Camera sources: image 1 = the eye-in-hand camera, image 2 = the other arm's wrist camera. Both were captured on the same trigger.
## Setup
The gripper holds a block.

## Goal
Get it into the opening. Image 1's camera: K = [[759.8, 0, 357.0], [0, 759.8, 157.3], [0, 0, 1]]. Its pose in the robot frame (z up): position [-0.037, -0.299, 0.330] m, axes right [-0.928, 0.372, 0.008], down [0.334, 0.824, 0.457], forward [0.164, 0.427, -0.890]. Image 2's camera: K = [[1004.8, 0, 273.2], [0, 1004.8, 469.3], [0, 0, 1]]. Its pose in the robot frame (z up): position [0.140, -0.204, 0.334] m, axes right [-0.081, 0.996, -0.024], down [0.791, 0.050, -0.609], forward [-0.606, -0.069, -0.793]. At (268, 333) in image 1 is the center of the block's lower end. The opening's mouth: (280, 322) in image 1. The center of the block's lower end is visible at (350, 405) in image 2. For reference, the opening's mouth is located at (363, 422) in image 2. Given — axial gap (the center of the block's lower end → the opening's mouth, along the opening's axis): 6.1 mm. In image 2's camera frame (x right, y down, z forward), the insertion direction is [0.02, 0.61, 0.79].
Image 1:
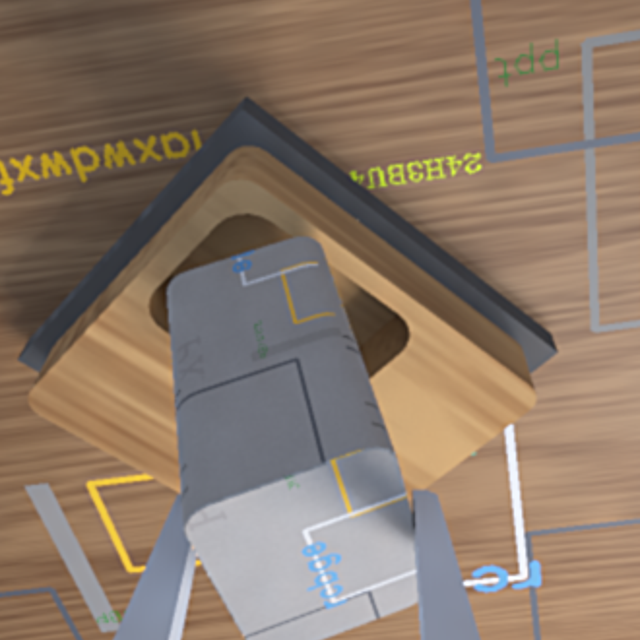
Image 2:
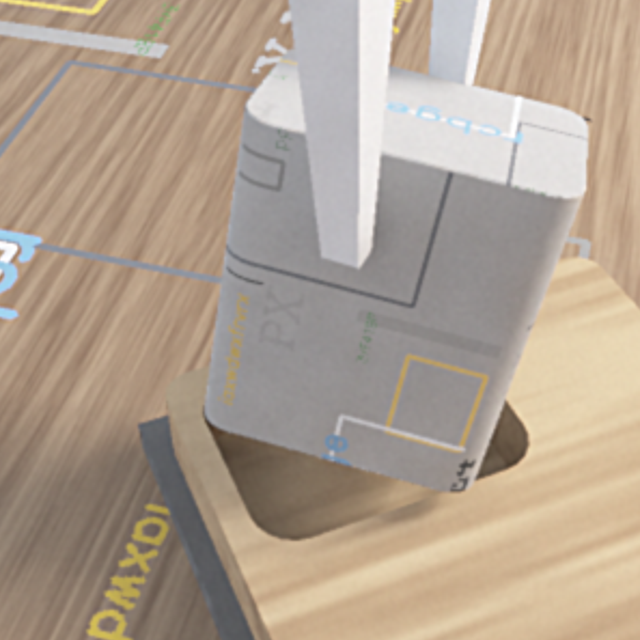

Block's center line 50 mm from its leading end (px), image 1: (315, 543)
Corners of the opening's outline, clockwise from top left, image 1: (240, 199), (424, 332), (314, 425), (134, 311)
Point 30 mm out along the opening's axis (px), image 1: (268, 423)
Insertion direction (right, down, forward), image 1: [-0.01, -0.46, 0.89]
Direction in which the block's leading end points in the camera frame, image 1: [-0.25, -0.50, 0.83]
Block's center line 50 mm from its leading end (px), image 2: (419, 136)
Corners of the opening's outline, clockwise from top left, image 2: (191, 391), (444, 314), (547, 456), (266, 553)
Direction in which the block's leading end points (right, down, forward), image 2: [-0.15, 0.74, 0.66]
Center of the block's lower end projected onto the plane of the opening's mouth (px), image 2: (349, 427)
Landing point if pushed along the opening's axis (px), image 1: (271, 315)

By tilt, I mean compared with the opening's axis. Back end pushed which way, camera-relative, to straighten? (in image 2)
Toward the camera.

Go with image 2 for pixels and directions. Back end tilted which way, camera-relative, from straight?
Away from the camera.

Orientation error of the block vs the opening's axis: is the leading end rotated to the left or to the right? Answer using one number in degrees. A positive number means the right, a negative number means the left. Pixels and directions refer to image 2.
-9

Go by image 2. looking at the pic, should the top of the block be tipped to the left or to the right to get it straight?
left

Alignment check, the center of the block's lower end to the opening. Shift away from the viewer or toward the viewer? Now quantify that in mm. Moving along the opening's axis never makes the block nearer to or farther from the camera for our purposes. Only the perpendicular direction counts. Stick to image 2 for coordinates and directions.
Away, 1.3 mm

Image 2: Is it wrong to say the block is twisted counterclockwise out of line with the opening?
Yes

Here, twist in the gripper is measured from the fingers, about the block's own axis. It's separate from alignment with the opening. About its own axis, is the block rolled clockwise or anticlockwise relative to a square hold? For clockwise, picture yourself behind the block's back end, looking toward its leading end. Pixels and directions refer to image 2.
Anticlockwise

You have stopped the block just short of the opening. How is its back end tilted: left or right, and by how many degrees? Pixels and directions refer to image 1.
Right, 15°
